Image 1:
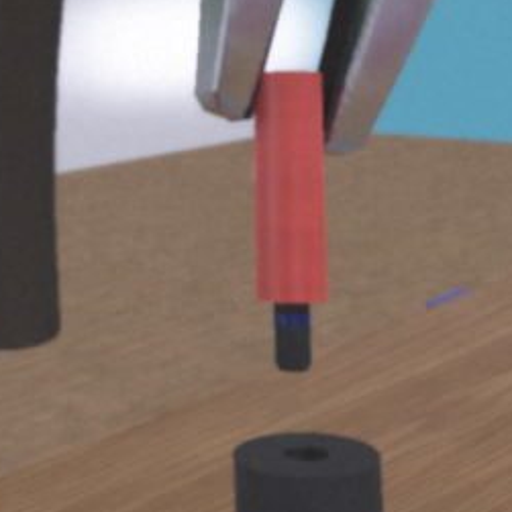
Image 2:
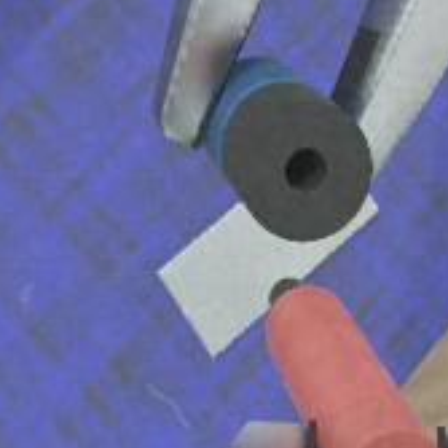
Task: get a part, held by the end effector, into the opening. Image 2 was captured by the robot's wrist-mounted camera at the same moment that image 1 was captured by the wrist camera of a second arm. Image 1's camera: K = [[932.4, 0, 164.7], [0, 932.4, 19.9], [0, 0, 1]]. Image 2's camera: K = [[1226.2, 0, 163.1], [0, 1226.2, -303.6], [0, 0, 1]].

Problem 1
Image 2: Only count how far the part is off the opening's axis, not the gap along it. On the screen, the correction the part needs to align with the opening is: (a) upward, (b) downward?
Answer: (a) upward
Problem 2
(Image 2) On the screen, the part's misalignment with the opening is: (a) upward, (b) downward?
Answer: (b) downward
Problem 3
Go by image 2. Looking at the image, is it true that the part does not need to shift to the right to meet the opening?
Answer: No
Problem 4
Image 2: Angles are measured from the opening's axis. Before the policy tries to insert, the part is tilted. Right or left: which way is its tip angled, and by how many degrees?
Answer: Right, 2 degrees
